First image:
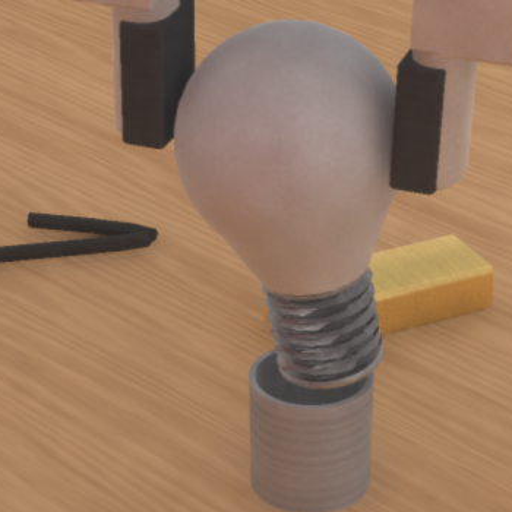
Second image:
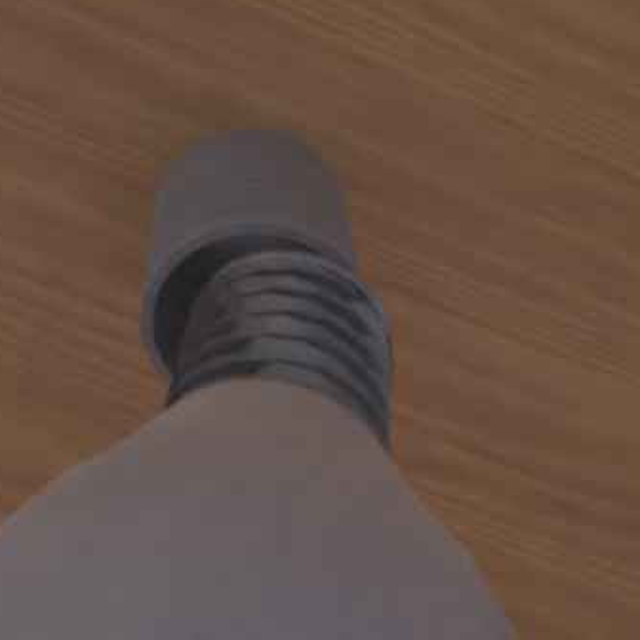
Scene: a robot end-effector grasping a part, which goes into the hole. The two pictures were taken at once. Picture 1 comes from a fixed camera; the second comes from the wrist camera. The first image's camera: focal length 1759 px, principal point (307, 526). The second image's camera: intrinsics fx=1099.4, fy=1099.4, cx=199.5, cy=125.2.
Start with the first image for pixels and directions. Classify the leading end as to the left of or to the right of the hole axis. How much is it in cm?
Right, 0.5 cm
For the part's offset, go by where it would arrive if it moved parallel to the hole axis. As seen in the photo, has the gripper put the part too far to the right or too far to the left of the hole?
It has put it too far to the right.
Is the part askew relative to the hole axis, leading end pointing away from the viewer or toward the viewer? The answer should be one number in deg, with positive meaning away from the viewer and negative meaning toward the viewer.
0
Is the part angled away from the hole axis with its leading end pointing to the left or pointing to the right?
Right
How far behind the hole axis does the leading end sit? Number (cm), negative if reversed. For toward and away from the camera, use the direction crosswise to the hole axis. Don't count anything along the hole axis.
0.0
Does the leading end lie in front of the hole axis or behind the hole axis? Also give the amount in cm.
0.0 cm
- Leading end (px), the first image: (331, 361)
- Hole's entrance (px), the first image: (311, 374)
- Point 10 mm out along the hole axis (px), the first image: (311, 338)
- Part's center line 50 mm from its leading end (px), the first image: (296, 170)
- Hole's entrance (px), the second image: (255, 324)
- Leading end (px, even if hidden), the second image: (291, 329)
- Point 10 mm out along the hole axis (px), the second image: (257, 370)
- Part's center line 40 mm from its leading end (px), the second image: (249, 584)
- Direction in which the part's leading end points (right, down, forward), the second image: [0.17, -0.44, 0.88]
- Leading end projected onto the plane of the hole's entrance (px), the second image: (290, 313)
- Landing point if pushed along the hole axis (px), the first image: (331, 374)
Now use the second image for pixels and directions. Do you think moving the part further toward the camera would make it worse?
Yes
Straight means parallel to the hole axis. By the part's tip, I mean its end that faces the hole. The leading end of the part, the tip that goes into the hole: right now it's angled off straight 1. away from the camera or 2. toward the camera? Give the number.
2
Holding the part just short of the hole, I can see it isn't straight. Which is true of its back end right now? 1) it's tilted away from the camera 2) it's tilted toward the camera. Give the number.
1
